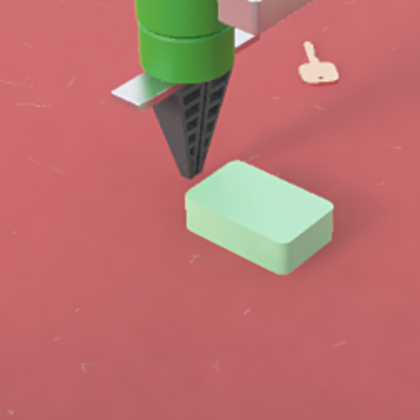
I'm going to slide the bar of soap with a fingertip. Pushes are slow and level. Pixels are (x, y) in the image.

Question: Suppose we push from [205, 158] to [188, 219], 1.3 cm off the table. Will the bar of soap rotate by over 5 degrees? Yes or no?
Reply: Yes
